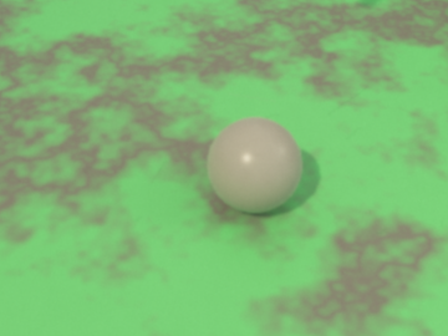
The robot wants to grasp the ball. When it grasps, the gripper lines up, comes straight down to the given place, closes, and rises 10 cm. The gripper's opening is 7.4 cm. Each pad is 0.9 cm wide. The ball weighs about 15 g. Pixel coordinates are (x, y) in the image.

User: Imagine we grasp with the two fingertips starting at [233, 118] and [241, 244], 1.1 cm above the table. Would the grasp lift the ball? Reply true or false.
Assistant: true
